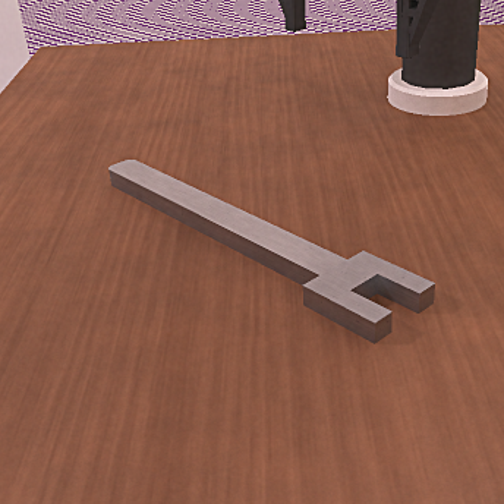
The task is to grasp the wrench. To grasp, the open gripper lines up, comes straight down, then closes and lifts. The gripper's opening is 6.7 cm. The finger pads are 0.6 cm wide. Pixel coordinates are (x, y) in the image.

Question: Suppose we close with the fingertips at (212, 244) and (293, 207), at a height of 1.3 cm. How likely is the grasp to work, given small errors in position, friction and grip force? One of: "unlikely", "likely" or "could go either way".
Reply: could go either way
